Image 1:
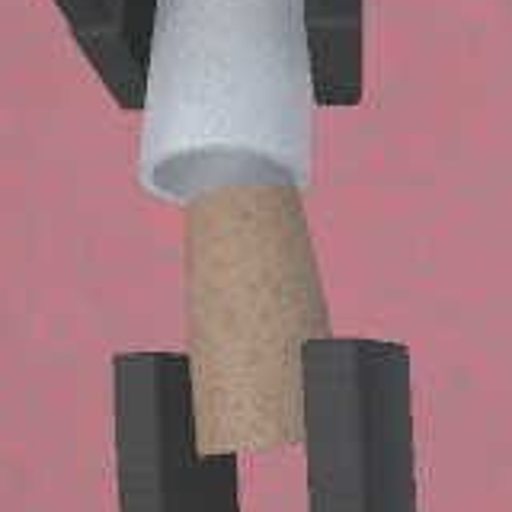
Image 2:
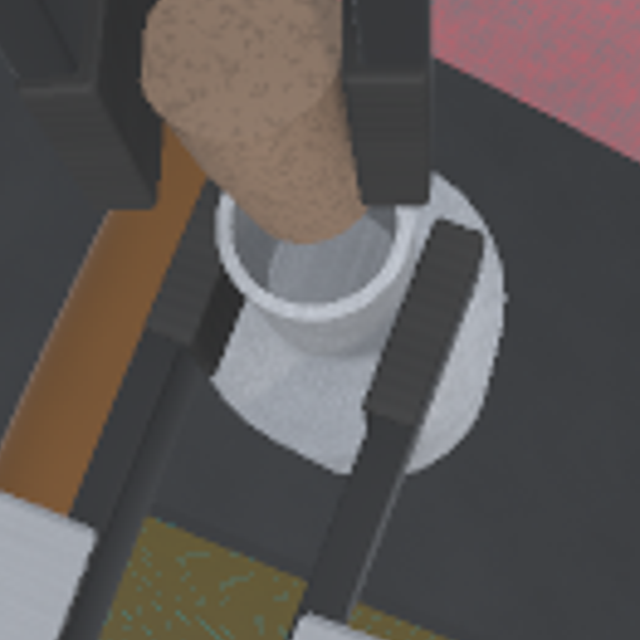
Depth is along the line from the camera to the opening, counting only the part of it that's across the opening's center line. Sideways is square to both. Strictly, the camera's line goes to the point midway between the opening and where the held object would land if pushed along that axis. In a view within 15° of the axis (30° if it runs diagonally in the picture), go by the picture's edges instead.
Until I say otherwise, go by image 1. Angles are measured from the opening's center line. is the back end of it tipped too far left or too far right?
right
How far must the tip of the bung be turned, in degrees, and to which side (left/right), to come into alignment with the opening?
8 degrees, right
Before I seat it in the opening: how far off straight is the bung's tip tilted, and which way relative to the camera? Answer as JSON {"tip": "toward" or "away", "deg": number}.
{"tip": "toward", "deg": 4}
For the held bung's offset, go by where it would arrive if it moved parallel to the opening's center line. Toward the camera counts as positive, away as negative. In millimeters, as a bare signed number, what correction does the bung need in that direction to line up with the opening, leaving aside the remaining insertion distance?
4.3
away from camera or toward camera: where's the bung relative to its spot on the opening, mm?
away from camera, 4.3 mm
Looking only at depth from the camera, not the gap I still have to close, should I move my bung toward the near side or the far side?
Toward the near side.
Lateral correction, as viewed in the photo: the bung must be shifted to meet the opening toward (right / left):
Left
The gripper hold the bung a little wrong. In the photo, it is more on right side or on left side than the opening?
Right side
